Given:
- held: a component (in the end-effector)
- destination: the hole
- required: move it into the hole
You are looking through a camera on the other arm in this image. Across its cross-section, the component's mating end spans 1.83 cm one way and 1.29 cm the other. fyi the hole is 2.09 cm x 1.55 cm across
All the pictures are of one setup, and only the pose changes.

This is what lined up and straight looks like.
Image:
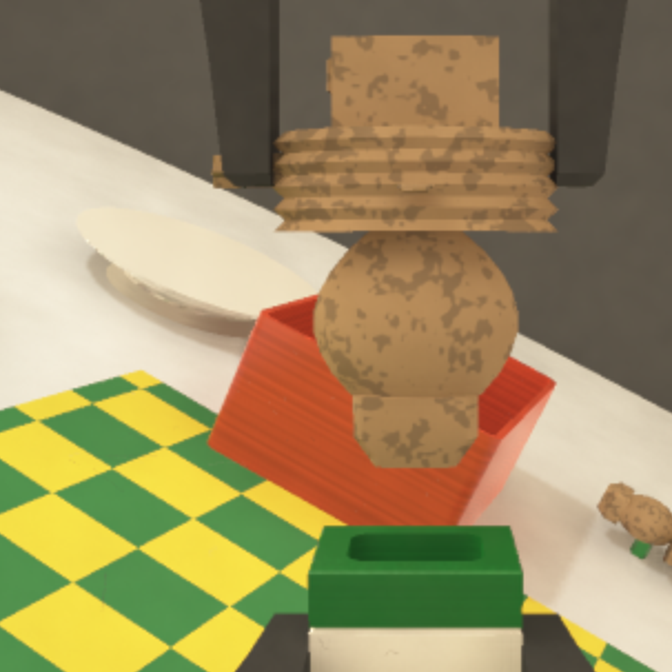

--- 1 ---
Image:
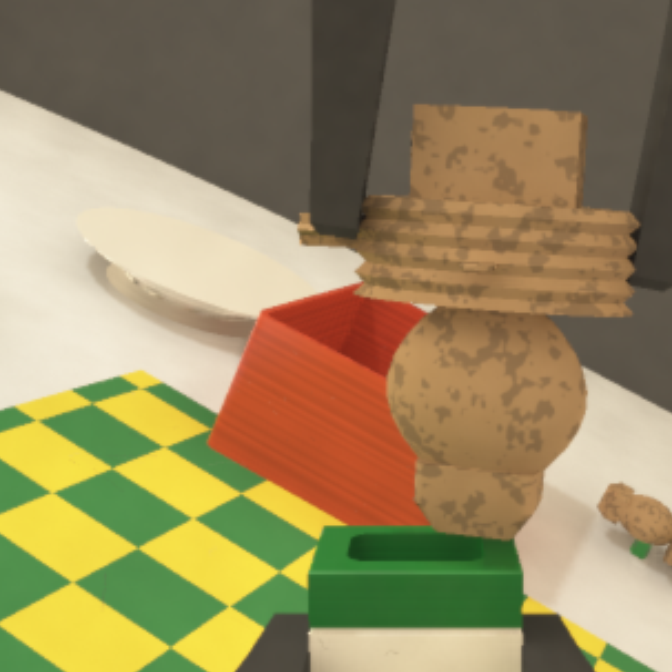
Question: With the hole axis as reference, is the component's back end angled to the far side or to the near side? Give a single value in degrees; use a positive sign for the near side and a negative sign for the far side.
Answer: +2
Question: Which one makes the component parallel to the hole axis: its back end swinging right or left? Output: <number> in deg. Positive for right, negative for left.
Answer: -3
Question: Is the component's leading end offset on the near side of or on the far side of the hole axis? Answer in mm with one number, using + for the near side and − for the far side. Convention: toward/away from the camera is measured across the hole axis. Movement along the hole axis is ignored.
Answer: -0.2
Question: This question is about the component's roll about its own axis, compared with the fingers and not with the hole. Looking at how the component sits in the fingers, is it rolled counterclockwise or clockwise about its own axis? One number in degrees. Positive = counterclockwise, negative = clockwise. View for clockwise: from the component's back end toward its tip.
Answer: -14
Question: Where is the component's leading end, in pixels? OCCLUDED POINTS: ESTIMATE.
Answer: x=477, y=527
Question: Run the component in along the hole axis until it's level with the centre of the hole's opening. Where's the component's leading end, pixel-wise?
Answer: x=477, y=546
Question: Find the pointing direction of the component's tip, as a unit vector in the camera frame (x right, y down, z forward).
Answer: [-0.05, 0.95, 0.32]

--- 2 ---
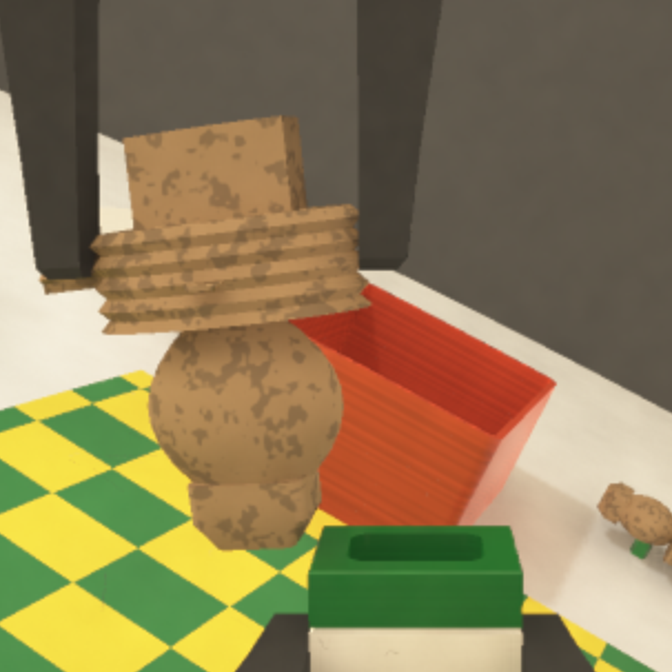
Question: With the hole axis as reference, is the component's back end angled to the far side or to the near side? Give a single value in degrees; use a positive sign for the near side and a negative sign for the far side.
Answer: +2
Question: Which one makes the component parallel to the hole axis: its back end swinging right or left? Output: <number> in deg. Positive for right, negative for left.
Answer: +5
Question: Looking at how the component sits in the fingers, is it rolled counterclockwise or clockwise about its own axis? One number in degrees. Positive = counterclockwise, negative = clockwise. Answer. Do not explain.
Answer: -8
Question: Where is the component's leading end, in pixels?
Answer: x=262, y=540
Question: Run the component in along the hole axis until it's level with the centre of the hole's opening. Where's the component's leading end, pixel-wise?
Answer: x=262, y=547
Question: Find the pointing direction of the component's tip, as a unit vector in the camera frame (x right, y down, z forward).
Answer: [0.09, 0.94, 0.32]

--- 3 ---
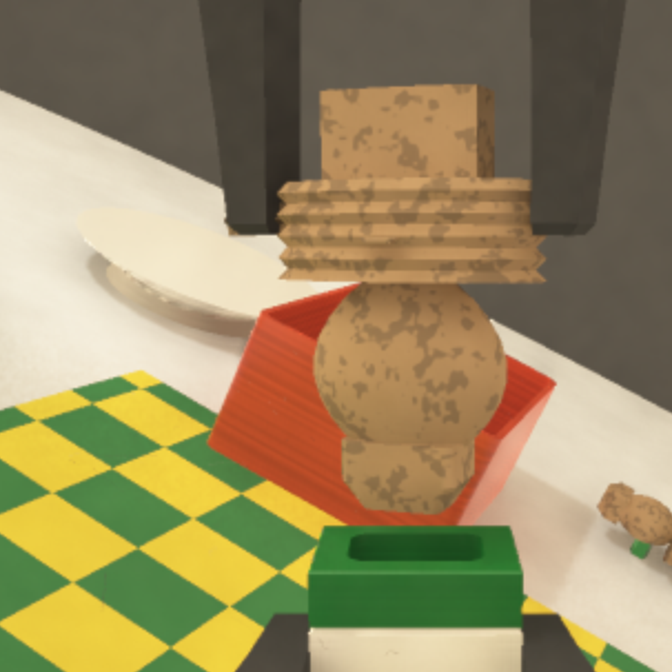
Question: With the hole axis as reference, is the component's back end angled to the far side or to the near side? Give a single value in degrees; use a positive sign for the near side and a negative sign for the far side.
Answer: 0
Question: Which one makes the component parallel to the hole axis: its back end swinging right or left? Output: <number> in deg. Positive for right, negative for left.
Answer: 0
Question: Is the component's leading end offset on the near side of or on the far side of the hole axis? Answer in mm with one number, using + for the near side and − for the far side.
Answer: -1.6
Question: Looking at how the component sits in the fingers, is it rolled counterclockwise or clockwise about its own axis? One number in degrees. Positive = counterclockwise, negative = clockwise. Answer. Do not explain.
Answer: +1
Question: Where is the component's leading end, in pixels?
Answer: x=409, y=505
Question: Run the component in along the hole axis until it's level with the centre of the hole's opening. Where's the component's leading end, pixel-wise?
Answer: x=409, y=543
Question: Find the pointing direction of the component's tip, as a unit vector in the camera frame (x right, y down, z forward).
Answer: [0.00, 0.96, 0.28]
